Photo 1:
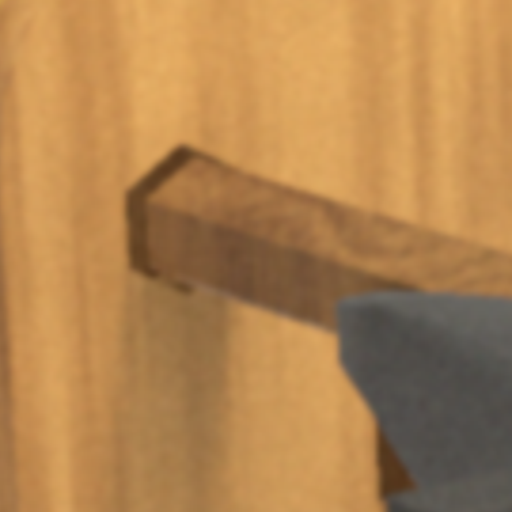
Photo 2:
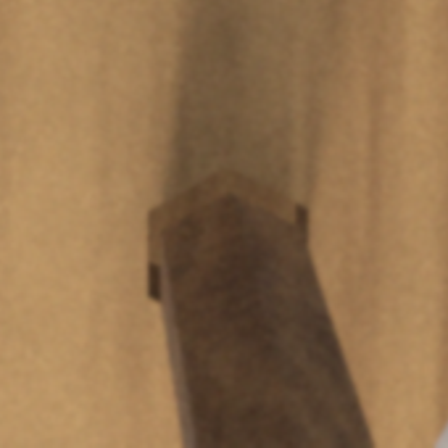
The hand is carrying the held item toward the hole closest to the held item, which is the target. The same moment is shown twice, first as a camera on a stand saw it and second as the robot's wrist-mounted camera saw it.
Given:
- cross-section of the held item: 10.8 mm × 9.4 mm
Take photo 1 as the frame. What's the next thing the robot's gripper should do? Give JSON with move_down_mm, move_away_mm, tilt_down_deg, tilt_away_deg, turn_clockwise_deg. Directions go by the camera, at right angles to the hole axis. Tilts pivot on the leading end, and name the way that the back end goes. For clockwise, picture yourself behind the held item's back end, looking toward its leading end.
{"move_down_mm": 0.0, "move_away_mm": 0.0, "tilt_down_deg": 0, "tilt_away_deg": 0, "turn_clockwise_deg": 0}
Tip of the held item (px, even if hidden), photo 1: (194, 222)
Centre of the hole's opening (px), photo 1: (184, 219)
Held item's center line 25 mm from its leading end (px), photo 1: (368, 278)
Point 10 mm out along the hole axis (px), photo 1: (252, 241)
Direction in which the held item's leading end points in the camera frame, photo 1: [-0.51, -0.22, 0.83]
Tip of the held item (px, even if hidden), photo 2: (229, 262)
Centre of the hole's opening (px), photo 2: (227, 252)
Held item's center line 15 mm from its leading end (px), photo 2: (258, 383)
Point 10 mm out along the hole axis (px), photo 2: (245, 328)
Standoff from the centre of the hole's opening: 1 mm
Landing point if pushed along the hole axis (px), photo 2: (227, 252)
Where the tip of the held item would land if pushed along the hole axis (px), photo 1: (185, 219)
